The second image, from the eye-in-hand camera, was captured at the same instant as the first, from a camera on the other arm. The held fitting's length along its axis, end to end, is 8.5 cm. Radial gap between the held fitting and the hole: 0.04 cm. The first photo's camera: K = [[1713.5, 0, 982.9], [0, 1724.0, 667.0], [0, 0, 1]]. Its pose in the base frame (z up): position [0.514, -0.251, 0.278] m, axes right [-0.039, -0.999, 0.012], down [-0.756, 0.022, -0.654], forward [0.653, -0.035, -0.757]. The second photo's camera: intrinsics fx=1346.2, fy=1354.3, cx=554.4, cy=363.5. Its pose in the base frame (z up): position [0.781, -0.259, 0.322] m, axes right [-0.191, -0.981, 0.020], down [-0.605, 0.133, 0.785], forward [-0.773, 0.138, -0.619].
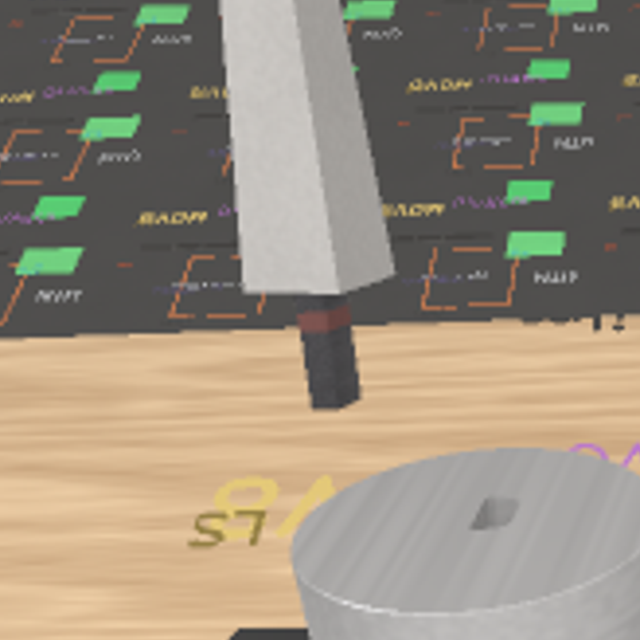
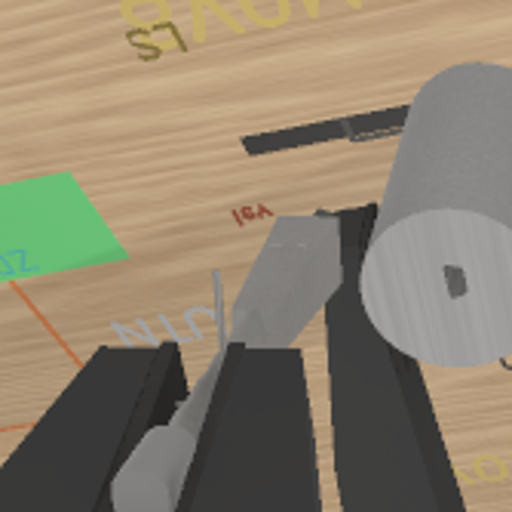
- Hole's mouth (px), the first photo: (496, 512)
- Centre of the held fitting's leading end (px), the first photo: (339, 404)
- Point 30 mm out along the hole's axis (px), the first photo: (437, 159)
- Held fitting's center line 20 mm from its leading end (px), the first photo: (306, 177)
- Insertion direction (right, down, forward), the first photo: [0.00, 0.85, 0.53]
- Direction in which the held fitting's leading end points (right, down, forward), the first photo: [0.00, 0.93, 0.37]
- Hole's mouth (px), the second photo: (456, 281)
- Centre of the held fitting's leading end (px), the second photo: (326, 225)
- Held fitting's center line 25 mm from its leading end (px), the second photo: (287, 284)
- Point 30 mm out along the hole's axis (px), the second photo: (435, 389)
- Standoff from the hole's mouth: 4 mm
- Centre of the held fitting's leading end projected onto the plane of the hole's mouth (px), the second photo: (330, 213)
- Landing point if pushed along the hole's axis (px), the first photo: (346, 440)
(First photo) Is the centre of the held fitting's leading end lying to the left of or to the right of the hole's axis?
Left
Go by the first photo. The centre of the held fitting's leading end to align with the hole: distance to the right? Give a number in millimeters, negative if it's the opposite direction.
+11
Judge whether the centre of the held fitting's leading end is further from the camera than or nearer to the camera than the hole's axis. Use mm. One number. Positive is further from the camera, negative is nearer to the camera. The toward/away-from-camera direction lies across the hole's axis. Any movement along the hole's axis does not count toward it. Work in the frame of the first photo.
+20
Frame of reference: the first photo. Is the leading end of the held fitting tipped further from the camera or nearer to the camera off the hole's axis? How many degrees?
9° nearer
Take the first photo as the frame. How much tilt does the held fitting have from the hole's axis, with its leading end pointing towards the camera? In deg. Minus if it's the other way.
+9
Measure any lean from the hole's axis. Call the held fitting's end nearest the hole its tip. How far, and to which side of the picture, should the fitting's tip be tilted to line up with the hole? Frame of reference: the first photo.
3° to the right
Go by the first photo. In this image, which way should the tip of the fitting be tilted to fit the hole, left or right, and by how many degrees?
Right, 3 degrees
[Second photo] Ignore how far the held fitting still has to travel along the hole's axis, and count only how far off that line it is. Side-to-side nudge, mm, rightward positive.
22 mm
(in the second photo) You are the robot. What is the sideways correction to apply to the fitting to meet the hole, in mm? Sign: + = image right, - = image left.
+22 mm
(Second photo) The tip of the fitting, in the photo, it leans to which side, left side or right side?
right
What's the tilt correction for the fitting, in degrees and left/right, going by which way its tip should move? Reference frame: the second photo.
4° left
